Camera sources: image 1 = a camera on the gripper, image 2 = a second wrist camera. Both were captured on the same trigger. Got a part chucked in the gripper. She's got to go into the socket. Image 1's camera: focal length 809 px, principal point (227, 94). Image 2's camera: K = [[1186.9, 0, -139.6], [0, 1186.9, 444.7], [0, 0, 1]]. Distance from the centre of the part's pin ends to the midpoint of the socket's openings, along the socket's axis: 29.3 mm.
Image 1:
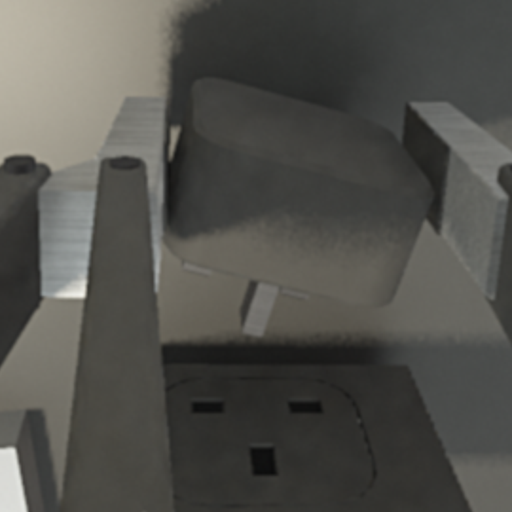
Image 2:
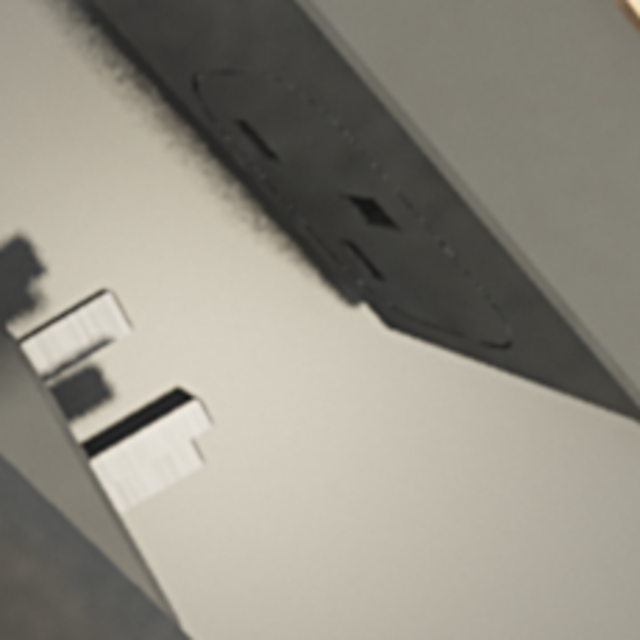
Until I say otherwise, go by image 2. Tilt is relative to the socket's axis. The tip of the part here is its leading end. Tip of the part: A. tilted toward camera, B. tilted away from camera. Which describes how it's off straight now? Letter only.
B

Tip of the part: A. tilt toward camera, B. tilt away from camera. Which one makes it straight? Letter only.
A

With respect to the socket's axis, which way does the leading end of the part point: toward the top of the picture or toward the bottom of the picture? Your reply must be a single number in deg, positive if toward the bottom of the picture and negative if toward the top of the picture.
13.3

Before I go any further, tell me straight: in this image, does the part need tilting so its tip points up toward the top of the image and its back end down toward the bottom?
Yes

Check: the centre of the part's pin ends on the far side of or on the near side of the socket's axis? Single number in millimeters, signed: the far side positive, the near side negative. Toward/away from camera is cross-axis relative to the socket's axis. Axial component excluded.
4

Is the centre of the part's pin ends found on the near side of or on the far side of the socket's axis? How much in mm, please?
far side, 4 mm
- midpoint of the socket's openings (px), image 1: (260, 434)
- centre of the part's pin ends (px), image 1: (247, 305)
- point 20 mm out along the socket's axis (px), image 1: (264, 352)
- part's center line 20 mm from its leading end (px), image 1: (276, 219)
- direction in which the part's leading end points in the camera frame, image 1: [-0.28, 0.92, 0.26]
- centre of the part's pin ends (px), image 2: (178, 390)
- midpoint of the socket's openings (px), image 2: (341, 206)
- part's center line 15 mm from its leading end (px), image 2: (77, 449)
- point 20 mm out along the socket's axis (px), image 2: (220, 322)
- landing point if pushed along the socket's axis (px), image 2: (351, 226)
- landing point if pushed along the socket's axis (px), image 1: (241, 426)

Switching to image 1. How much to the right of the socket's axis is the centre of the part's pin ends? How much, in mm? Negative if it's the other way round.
-4

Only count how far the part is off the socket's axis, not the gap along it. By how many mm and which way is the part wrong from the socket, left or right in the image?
4 mm left
